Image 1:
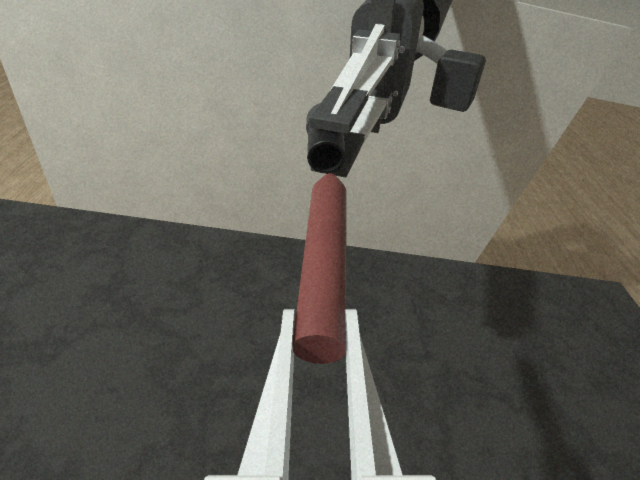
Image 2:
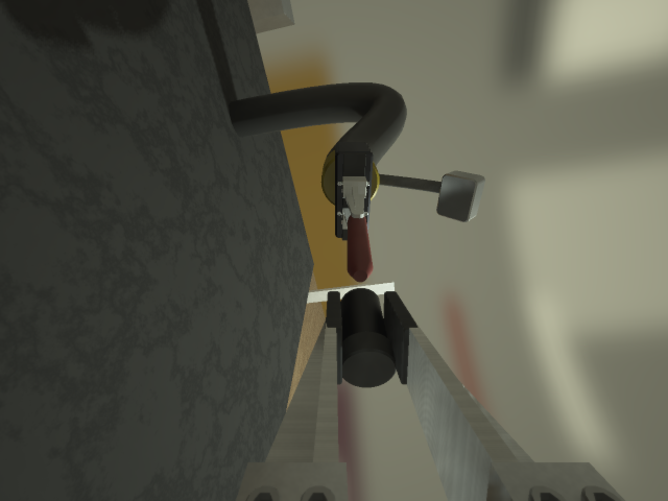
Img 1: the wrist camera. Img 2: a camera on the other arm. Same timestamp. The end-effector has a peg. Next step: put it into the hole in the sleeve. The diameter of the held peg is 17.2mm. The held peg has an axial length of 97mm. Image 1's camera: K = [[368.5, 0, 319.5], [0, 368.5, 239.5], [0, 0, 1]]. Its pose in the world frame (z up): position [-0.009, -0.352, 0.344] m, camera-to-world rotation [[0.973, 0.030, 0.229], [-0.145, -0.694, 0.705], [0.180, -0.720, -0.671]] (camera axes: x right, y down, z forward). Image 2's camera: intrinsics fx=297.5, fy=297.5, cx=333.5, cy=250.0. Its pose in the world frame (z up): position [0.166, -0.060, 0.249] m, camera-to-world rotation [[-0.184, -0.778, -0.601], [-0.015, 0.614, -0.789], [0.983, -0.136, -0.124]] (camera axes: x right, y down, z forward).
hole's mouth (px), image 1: (326, 158)
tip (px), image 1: (330, 180)
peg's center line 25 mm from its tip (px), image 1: (327, 210)
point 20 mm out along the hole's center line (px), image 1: (326, 179)
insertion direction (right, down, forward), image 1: [0.00, -0.71, 0.70]
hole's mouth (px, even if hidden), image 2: (360, 303)
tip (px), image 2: (360, 276)
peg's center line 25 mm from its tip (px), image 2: (359, 257)
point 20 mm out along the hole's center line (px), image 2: (357, 282)
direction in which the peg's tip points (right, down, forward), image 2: [-0.05, 0.44, -0.90]
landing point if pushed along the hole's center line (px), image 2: (363, 300)
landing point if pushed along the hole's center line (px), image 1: (329, 155)

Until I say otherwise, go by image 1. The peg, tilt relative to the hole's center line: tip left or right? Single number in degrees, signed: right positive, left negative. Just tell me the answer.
3

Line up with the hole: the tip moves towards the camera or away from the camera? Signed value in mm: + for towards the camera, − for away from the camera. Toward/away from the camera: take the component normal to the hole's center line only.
-1.9

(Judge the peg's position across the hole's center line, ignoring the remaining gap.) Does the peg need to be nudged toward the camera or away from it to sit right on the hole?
Away from it

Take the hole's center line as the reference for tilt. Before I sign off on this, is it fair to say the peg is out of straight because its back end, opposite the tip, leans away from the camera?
No

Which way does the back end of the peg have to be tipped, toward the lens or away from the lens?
Away from the lens
